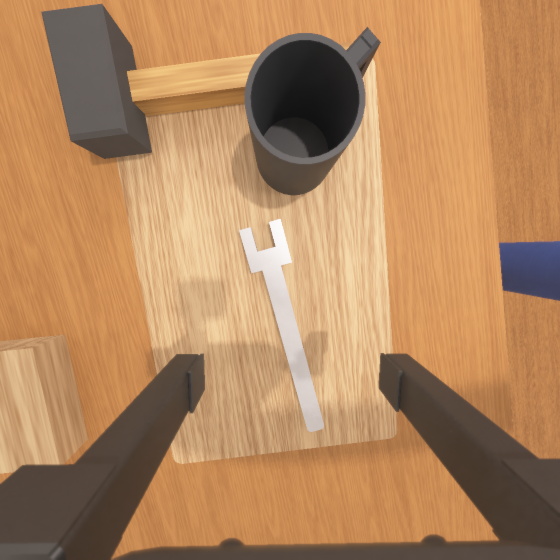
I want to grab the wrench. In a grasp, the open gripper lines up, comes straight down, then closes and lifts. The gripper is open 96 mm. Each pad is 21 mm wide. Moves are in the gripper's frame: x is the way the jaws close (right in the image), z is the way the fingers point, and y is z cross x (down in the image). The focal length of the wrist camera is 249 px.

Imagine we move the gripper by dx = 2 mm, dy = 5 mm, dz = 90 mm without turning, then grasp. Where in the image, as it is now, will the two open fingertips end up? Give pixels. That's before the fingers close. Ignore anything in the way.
(235, 327) and (340, 327)

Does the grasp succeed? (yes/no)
no

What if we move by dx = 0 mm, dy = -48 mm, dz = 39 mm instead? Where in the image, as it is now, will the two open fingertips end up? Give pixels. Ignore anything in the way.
(218, 276) and (359, 277)

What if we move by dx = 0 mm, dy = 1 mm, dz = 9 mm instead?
(209, 365) and (372, 364)

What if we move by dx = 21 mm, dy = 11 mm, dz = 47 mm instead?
(251, 354) and (379, 353)

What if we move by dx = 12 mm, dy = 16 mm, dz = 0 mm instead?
(228, 397) and (399, 396)
